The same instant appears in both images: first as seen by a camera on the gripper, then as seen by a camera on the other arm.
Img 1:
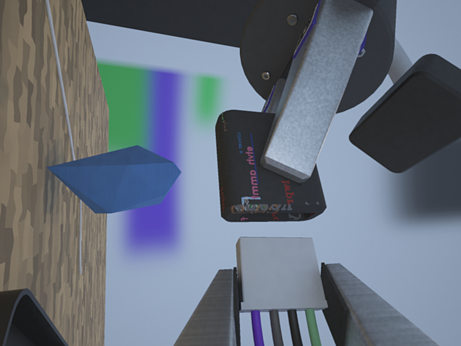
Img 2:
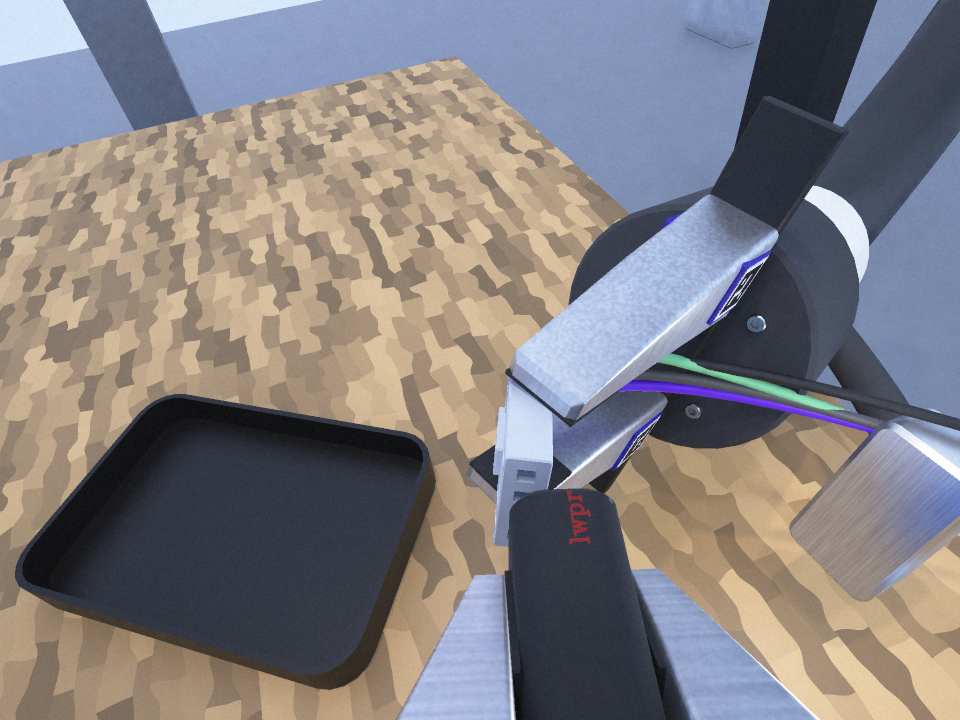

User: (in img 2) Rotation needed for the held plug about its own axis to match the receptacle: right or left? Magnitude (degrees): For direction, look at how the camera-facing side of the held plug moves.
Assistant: 5° left
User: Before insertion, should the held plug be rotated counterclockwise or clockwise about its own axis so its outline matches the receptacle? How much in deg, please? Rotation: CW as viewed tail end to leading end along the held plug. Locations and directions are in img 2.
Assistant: 5° clockwise
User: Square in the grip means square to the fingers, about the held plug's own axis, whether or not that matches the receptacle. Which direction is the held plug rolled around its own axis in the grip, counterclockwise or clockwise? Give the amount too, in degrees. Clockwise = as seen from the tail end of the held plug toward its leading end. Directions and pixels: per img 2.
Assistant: 11° clockwise
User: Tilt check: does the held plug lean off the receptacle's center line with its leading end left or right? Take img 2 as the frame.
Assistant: Left
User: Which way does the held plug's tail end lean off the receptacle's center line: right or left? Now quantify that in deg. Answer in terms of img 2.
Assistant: 6° right
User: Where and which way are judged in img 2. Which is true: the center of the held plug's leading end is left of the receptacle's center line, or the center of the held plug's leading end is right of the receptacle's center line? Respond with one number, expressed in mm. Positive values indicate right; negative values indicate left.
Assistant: -5.4
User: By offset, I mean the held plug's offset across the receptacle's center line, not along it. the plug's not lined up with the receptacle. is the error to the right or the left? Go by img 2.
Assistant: to the left
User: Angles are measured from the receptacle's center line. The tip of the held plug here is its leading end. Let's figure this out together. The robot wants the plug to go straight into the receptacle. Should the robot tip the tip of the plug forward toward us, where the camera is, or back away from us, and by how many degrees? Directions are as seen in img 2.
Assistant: Back away from us, 5 degrees.
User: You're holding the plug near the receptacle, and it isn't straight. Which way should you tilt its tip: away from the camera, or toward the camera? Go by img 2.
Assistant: away
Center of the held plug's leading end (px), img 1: [273, 240]
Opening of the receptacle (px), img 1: [276, 216]
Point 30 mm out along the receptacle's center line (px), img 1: [291, 310]
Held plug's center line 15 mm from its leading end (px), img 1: [279, 284]
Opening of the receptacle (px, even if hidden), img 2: [554, 542]
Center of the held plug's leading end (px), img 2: [520, 507]
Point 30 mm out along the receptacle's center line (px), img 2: [537, 416]
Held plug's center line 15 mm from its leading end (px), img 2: [523, 447]
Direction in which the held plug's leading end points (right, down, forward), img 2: [-0.09, 0.62, -0.78]
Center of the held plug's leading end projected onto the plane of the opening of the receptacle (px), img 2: [524, 544]
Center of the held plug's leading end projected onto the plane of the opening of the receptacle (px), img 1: [270, 220]
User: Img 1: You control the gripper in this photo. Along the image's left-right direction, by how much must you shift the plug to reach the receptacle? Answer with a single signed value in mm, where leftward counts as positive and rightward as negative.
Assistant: -2.3 mm
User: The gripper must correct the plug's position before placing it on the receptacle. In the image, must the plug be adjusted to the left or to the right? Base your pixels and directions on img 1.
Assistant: To the right
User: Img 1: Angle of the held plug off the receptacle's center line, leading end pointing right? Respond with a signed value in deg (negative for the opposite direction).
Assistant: 1
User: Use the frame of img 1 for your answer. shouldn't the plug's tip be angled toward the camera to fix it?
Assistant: yes
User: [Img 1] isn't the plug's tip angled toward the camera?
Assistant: no
